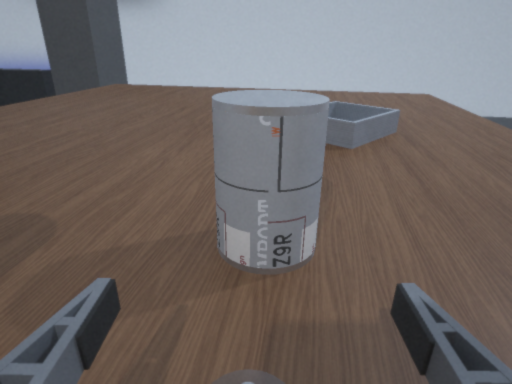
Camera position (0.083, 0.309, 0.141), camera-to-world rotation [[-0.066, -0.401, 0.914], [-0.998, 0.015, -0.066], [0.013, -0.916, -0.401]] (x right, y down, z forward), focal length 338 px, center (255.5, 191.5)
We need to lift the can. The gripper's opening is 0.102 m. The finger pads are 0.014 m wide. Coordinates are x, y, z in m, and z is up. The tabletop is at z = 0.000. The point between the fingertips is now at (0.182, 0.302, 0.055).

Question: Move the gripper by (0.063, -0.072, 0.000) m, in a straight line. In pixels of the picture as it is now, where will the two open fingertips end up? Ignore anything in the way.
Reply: (285, 213) and (469, 215)

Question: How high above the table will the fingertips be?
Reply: 0.055 m

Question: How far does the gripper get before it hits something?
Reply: All the way
